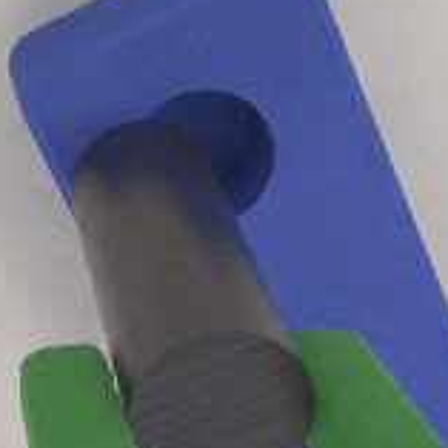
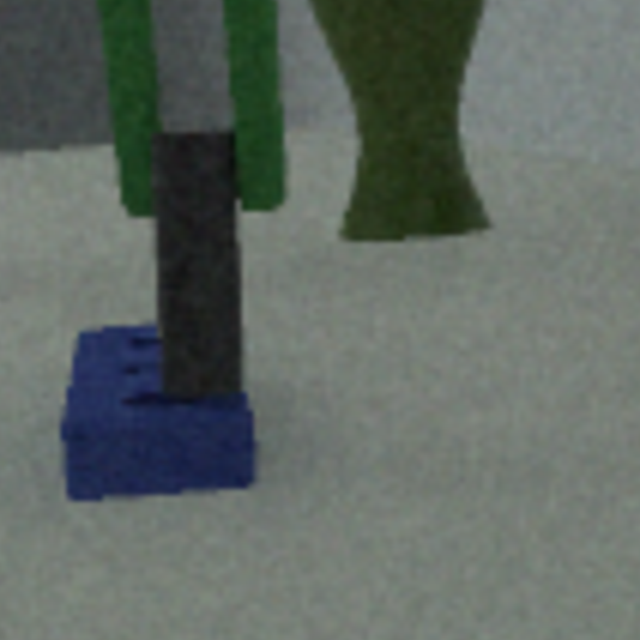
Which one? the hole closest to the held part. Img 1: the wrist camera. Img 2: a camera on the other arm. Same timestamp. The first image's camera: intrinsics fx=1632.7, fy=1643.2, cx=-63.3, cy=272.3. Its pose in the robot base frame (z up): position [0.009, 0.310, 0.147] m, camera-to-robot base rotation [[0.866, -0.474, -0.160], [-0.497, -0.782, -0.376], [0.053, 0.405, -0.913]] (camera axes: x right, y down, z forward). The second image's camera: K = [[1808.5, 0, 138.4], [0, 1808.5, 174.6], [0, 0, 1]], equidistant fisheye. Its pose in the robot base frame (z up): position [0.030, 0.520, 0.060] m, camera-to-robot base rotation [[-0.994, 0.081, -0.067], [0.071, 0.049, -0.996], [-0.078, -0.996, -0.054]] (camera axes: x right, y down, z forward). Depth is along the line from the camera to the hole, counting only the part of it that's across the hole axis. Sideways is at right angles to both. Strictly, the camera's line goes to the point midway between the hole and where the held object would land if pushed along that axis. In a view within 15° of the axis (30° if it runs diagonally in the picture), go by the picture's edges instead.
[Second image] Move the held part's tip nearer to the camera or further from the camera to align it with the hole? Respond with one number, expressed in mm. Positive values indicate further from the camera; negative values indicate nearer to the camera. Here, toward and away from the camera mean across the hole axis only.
0.5
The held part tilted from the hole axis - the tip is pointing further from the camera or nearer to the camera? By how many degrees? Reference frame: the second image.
1° nearer
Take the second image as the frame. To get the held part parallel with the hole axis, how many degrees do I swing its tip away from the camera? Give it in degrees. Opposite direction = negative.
1
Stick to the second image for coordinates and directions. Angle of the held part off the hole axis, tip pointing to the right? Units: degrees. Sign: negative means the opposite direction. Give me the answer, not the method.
-2
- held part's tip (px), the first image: [141, 187]
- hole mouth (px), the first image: [201, 161]
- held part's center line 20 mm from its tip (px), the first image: [177, 288]
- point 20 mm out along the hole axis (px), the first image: [252, 249]
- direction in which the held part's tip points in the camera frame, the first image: [-0.03, -0.44, 0.90]
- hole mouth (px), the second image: [164, 398]
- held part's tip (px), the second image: [202, 390]
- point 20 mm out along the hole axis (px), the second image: [154, 267]
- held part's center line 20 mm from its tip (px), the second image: [197, 257]
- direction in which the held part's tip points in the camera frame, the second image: [0.04, 1.00, 0.03]
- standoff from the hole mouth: 1.0 mm
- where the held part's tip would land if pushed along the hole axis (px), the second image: [203, 396]
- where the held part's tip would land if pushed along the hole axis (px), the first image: [139, 183]
